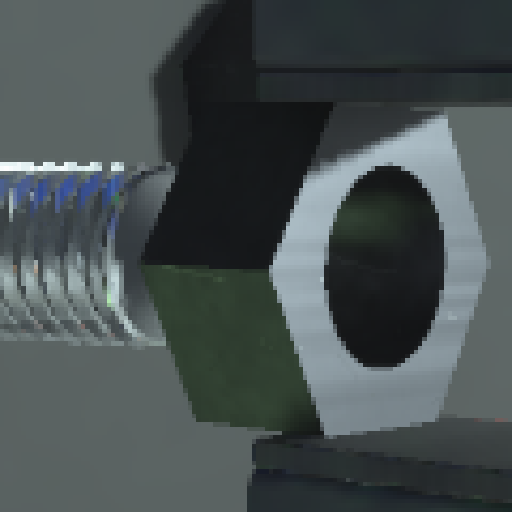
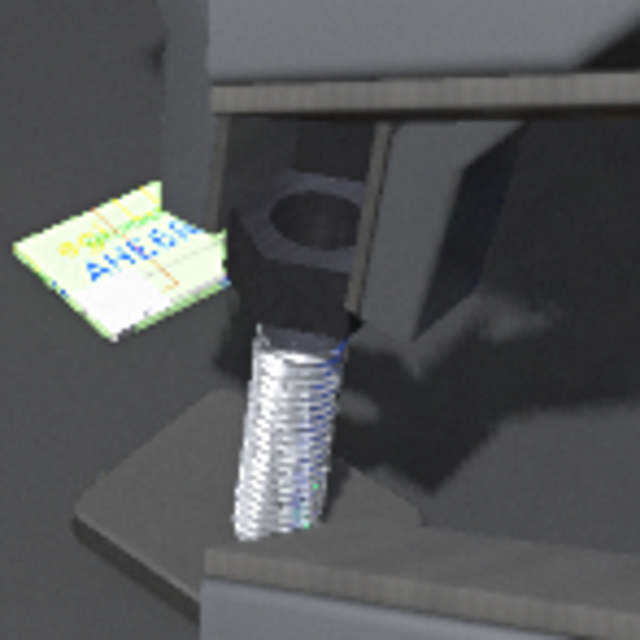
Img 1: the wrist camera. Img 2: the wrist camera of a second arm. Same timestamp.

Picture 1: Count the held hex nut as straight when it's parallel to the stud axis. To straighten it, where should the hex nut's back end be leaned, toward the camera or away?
It should be leaned away from the camera.
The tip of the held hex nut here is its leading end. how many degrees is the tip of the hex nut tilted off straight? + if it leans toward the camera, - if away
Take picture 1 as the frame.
-4°
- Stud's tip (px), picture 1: [166, 256]
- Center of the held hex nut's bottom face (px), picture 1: [255, 259]
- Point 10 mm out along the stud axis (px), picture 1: [293, 260]
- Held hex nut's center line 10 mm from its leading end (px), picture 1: [384, 267]
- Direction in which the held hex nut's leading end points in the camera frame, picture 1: [-0.80, 0.01, 0.60]
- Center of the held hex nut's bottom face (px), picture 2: [309, 286]
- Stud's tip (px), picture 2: [303, 328]
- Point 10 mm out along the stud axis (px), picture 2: [312, 268]
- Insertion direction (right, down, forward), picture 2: [-0.10, 0.80, 0.60]
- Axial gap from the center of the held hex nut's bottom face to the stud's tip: 7.1 mm
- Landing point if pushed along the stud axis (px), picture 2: [303, 328]
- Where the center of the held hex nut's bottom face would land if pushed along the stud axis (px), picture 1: [166, 256]
